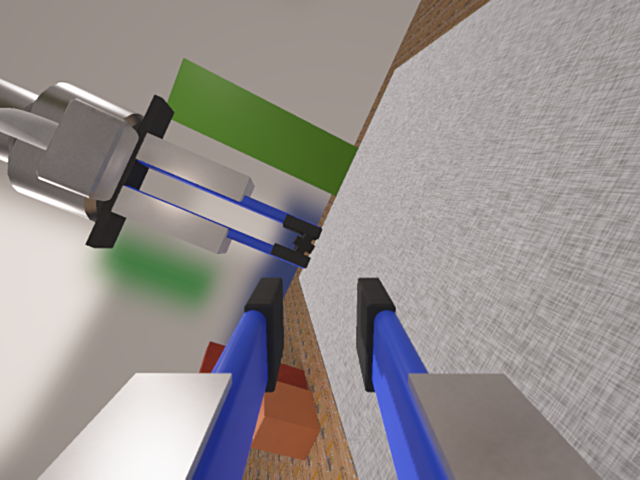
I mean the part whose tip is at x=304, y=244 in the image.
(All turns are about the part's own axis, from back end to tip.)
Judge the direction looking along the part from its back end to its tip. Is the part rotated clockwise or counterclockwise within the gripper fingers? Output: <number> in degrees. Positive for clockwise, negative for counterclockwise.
-9
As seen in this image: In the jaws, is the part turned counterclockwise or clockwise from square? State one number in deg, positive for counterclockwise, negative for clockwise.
-9
